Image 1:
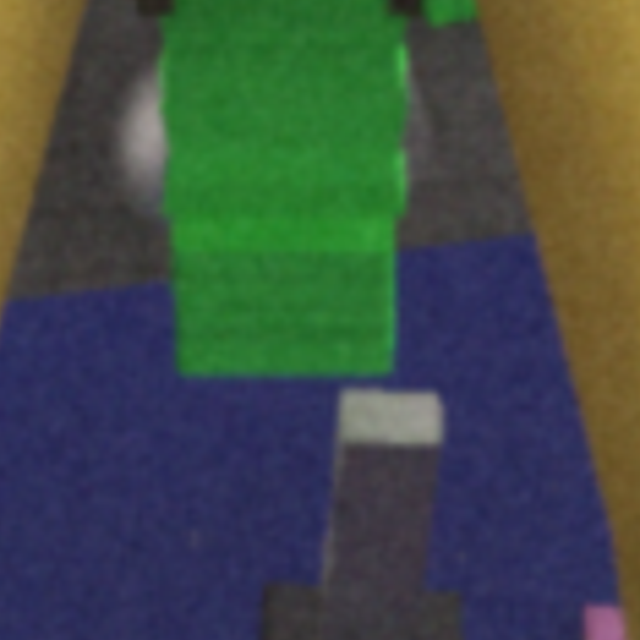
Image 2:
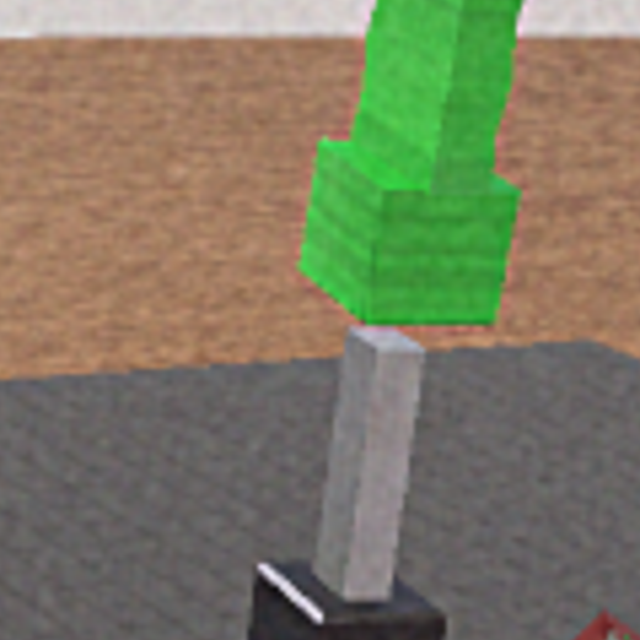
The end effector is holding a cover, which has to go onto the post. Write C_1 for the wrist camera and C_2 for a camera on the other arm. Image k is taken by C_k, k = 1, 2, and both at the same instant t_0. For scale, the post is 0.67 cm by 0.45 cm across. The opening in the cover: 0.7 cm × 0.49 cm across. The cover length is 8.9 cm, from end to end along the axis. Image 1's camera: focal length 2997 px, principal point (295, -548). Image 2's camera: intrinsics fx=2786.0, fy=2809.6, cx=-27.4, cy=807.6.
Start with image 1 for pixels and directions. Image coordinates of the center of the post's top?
(391, 417)
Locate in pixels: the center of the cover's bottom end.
(284, 312)
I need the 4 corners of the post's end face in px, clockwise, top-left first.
(342, 390), (438, 395), (441, 444), (343, 439)
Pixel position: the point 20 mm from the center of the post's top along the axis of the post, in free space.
(417, 191)
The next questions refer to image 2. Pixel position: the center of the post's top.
(385, 338)
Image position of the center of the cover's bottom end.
(395, 297)
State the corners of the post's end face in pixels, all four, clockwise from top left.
(346, 328), (393, 328), (425, 349), (378, 349)
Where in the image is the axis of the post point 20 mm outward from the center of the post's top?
(418, 104)
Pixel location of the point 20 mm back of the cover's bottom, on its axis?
(438, 55)
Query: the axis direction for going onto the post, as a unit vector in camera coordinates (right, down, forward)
[-0.08, 0.91, 0.41]
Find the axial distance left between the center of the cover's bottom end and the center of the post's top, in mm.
5.6 mm
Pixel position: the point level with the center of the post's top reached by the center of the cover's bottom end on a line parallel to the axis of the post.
(385, 363)
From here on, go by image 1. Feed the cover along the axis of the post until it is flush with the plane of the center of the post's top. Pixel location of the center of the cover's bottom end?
(278, 373)
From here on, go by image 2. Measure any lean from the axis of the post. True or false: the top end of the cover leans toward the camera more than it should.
True
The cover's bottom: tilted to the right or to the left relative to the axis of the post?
Left
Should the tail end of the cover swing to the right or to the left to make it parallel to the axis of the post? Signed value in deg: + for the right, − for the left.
-2
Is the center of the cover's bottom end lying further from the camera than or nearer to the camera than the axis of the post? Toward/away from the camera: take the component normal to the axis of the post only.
Nearer
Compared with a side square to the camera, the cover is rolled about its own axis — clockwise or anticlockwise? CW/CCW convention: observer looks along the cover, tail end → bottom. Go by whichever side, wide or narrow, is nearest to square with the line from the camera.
Anticlockwise
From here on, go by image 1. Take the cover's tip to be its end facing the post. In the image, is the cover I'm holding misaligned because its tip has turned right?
Yes
